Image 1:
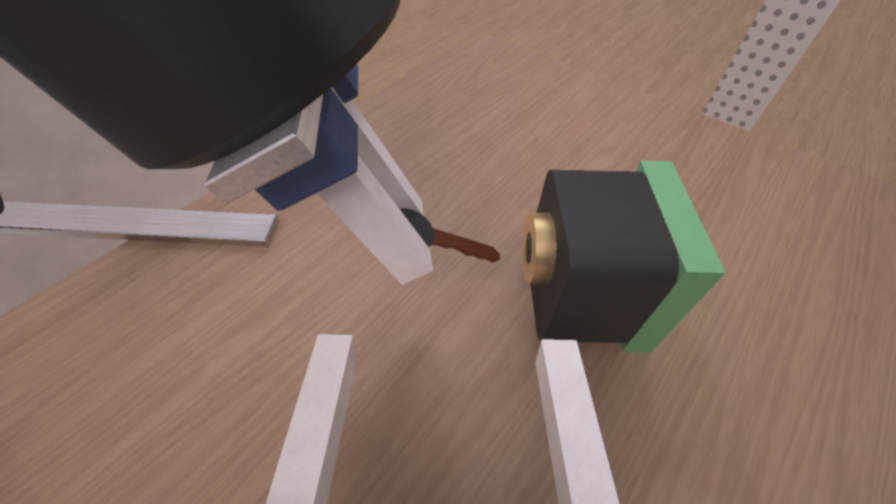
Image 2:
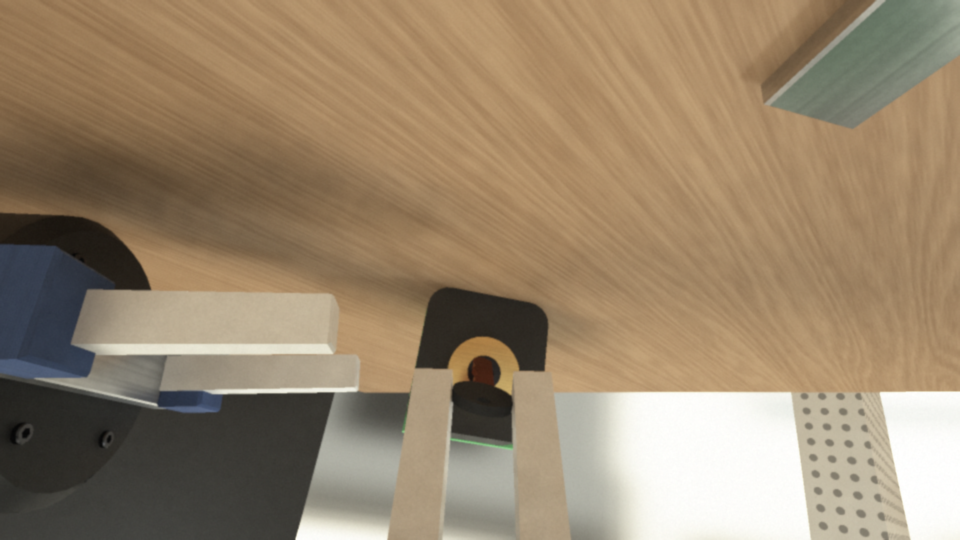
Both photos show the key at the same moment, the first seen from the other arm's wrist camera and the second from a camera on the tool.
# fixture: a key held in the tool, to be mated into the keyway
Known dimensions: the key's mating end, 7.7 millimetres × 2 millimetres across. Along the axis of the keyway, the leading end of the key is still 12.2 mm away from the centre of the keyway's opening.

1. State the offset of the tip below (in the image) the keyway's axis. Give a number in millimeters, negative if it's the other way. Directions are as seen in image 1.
4

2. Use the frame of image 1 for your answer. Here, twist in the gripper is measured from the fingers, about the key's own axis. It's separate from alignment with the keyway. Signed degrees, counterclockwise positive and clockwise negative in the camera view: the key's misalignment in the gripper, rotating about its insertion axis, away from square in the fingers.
-12°

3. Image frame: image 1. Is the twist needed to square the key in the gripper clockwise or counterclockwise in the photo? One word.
counterclockwise

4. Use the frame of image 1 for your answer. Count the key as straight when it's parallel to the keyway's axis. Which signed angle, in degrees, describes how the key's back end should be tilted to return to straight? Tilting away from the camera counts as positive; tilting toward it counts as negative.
+25°
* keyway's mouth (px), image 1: (528, 248)
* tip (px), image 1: (498, 257)
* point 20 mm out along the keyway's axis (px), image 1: (479, 246)
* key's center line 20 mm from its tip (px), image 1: (456, 244)
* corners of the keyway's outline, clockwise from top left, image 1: (528, 238), (530, 254), (529, 257), (527, 242)
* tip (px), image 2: (480, 359)
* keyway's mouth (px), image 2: (484, 372)
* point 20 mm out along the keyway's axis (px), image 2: (493, 362)
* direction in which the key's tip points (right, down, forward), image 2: [-0.01, -0.08, 1.00]
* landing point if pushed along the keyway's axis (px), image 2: (475, 365)
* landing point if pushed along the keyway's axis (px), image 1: (528, 258)

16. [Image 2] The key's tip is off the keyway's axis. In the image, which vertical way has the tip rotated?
Up
